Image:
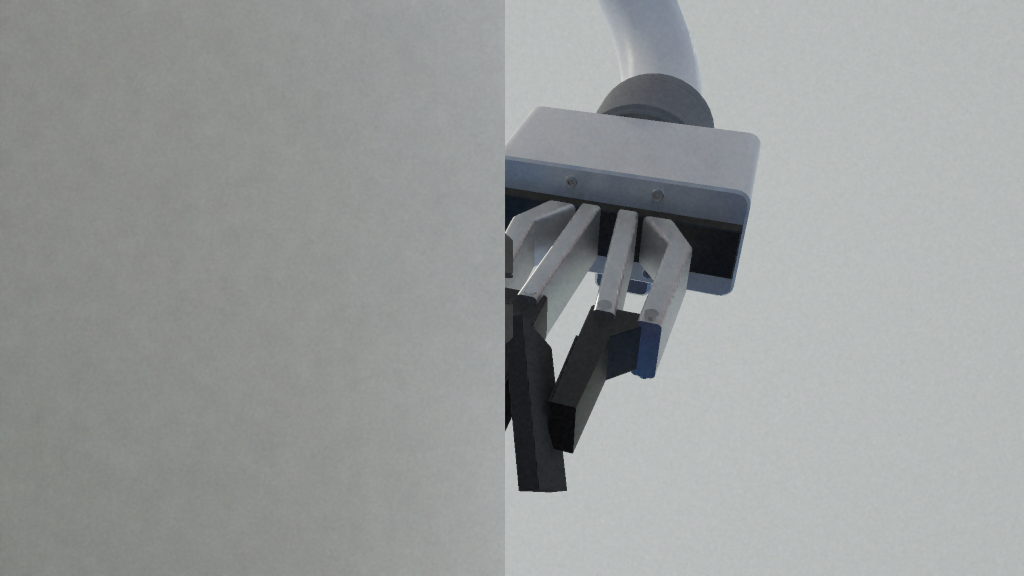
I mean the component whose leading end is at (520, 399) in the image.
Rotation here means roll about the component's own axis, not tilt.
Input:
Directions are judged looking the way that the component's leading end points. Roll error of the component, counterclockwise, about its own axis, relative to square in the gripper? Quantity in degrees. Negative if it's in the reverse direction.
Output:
-19.8
